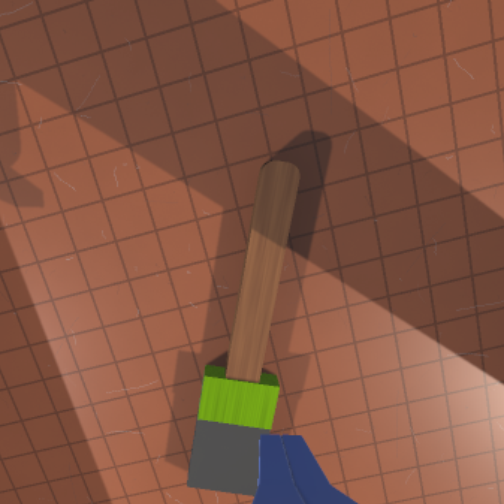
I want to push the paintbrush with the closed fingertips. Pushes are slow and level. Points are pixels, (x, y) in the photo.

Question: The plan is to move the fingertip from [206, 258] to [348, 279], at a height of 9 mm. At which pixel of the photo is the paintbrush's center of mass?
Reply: [243, 367]

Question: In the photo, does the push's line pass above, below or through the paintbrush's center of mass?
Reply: Above it

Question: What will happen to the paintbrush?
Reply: It slides, and turns clockwise by about 30° (seen from above).
